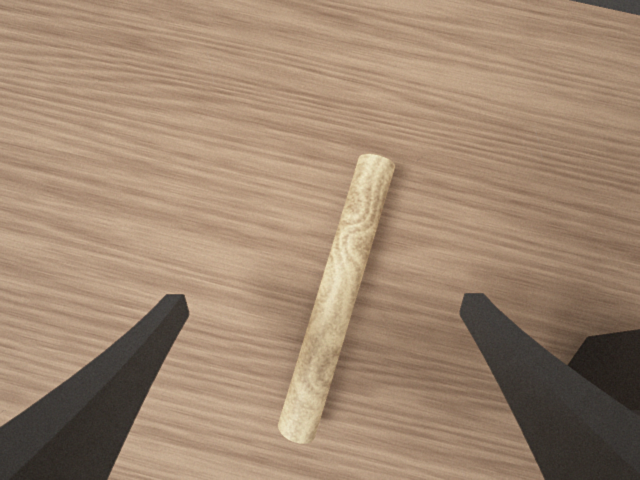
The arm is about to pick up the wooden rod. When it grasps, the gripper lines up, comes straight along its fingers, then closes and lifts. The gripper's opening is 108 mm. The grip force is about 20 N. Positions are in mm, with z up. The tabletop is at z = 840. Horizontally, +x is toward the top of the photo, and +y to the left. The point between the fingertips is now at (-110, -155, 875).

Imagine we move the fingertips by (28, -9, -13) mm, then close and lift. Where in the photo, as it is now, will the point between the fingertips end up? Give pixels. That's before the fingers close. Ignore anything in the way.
(342, 235)

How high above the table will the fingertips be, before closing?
22 mm

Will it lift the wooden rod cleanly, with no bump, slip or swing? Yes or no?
No
